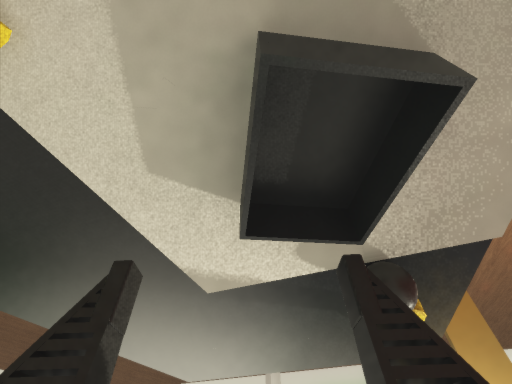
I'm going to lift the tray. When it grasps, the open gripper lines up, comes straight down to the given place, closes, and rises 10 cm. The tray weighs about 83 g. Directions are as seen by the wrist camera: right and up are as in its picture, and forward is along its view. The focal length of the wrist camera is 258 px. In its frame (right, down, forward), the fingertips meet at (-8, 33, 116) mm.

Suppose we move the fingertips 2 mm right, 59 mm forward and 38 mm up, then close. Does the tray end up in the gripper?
Yes.
